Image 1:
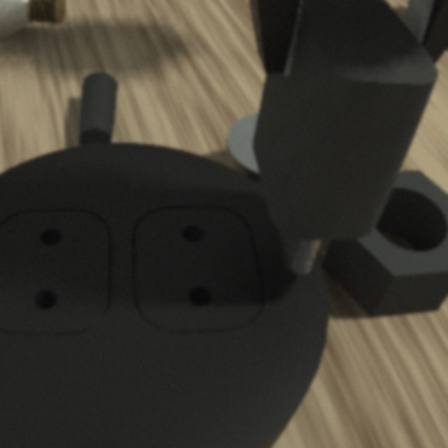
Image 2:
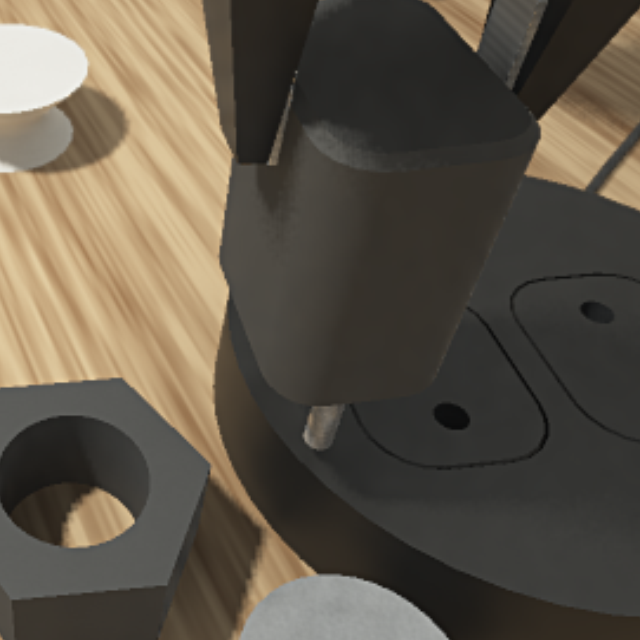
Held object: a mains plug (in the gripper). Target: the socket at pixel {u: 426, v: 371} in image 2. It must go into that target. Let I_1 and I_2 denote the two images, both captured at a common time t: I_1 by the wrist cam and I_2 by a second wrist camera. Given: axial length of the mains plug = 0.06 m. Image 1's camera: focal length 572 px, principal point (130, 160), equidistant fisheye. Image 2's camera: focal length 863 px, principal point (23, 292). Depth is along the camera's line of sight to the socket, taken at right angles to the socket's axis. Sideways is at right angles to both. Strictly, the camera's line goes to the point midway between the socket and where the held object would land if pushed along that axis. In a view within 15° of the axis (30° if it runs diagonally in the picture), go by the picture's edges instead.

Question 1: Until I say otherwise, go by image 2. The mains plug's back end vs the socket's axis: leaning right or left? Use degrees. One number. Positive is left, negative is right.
+1
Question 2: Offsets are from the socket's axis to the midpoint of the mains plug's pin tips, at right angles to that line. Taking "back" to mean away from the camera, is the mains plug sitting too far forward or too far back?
too far forward
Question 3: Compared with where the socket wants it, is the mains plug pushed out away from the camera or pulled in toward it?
Pulled in
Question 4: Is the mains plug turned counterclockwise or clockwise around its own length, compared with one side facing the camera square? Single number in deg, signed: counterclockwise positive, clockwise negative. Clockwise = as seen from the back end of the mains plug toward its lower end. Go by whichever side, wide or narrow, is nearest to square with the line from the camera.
+29
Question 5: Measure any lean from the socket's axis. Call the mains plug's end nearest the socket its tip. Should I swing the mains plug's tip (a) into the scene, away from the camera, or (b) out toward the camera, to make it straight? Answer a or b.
b
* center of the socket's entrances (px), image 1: (196, 263)
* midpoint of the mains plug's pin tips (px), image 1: (292, 238)
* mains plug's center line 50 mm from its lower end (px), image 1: (345, 67)
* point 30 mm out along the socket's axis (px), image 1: (207, 175)
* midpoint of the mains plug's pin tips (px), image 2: (297, 391)
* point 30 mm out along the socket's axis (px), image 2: (487, 238)
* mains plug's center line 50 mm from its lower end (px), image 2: (365, 137)
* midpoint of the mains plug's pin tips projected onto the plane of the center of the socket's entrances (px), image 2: (293, 404)
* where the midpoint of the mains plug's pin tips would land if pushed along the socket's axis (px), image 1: (290, 246)
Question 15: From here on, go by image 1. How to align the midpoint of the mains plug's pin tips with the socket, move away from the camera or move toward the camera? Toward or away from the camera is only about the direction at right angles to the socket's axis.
toward
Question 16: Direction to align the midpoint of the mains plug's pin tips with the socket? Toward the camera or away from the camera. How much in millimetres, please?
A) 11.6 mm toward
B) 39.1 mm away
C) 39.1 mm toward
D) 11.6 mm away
A
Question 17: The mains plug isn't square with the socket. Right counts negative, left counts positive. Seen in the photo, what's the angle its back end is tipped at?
-2°
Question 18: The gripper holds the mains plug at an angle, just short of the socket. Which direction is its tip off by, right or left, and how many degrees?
Left, 2 degrees
